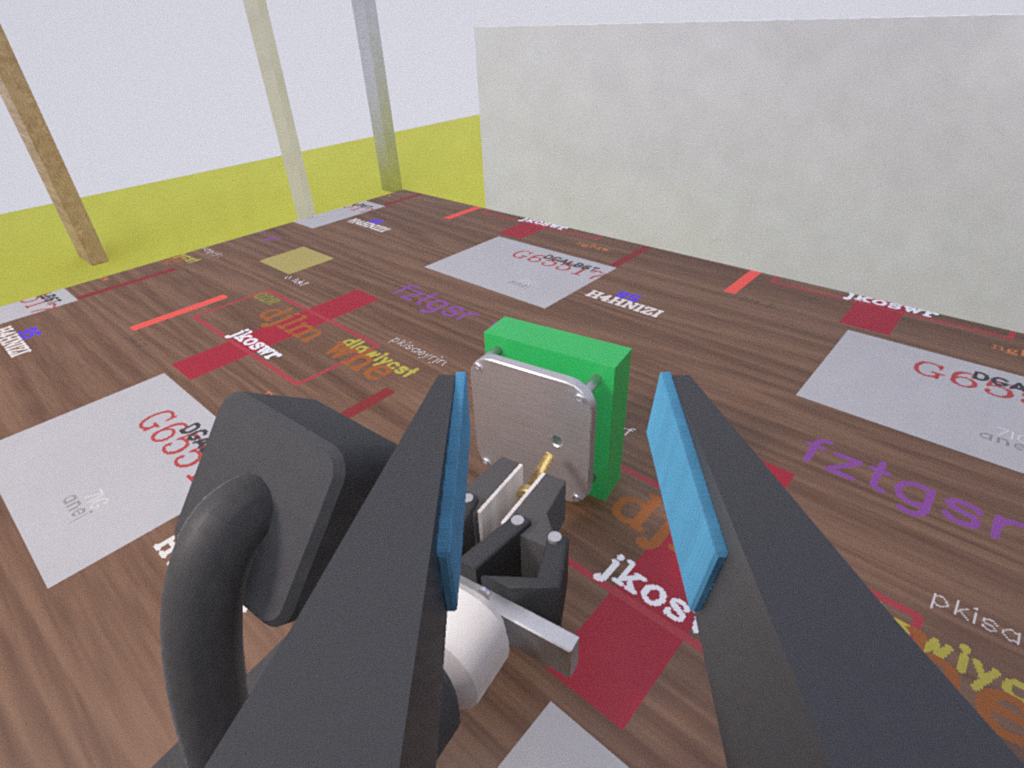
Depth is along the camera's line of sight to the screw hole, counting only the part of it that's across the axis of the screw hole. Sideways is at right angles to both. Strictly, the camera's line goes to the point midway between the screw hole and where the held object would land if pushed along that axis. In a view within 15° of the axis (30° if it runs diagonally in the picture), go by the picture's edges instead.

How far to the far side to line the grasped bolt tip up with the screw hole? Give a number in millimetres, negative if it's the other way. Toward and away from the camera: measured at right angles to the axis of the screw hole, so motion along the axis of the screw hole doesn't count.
-3.0
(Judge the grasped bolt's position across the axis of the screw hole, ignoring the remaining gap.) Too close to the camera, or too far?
Too far.
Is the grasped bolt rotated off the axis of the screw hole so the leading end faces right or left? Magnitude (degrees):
left, 8.4 degrees
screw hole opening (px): (556,441)
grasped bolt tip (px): (548,456)
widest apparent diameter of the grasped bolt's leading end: 11 px
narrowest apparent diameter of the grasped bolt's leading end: 7 px
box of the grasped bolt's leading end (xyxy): [543, 452, 554, 460]
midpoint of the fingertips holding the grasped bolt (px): (533,488)
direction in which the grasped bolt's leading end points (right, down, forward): [0.40, -0.55, 0.74]
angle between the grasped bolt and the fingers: 8.9 degrees
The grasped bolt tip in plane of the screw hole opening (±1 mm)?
no
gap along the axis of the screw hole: 7.2 mm
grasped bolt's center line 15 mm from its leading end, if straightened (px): (531,476)
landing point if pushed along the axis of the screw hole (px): (556,447)
